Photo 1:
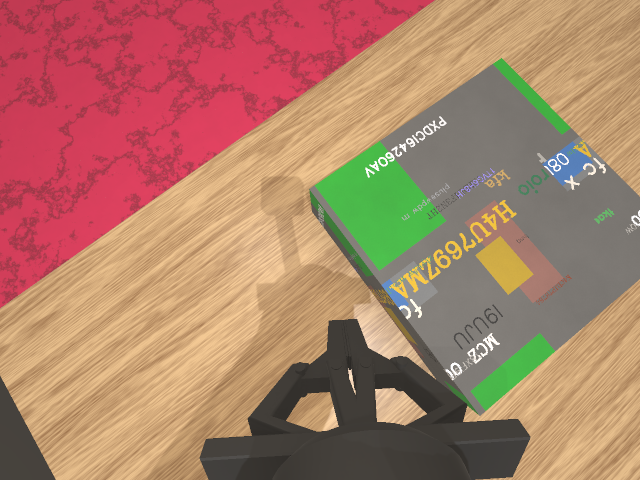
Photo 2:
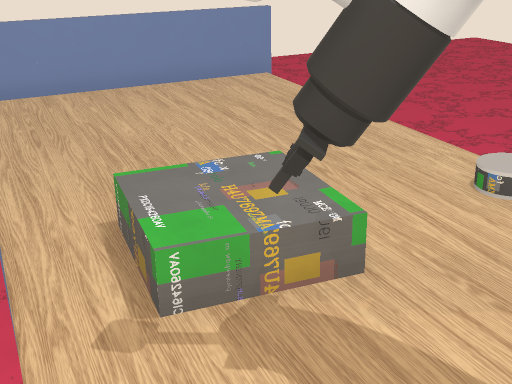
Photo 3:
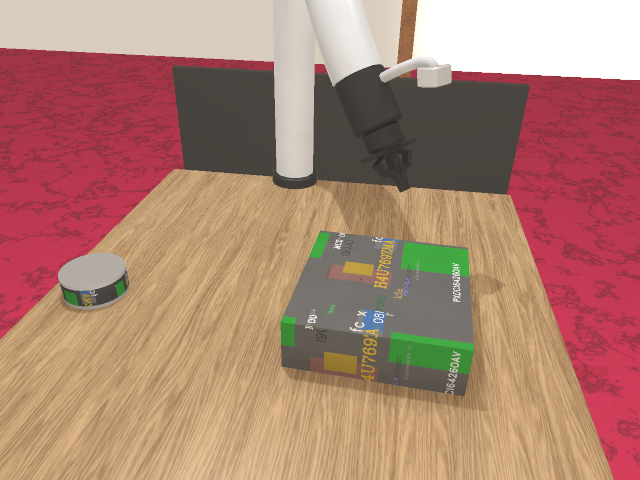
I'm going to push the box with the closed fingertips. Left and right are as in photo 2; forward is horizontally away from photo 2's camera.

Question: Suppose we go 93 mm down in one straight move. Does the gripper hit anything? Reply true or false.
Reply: false
